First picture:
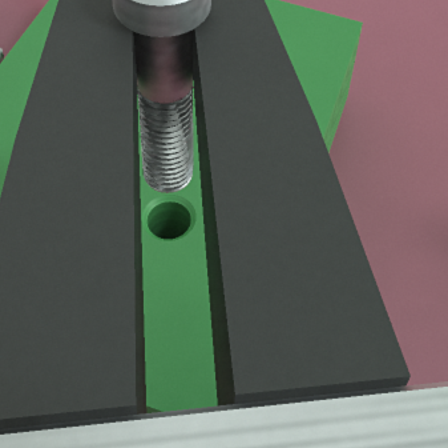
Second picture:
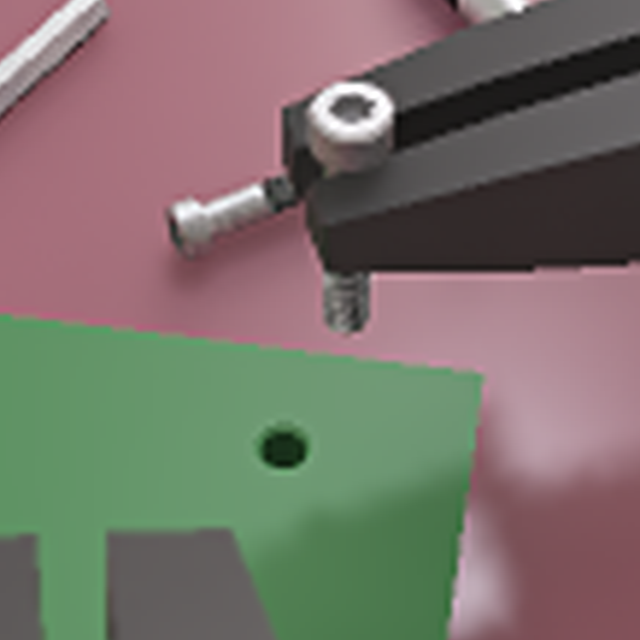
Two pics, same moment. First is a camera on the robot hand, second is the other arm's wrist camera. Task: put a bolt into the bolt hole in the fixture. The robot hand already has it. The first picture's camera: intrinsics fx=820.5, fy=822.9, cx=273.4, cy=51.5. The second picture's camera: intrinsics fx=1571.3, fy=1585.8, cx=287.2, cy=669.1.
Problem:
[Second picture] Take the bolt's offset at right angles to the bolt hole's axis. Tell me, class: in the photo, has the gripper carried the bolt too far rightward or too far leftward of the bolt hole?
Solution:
It has carried it too far rightward.
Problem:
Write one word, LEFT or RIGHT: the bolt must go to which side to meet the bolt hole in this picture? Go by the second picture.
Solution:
LEFT
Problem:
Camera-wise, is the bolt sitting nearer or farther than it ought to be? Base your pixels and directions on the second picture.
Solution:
farther
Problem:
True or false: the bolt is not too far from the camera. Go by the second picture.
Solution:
False
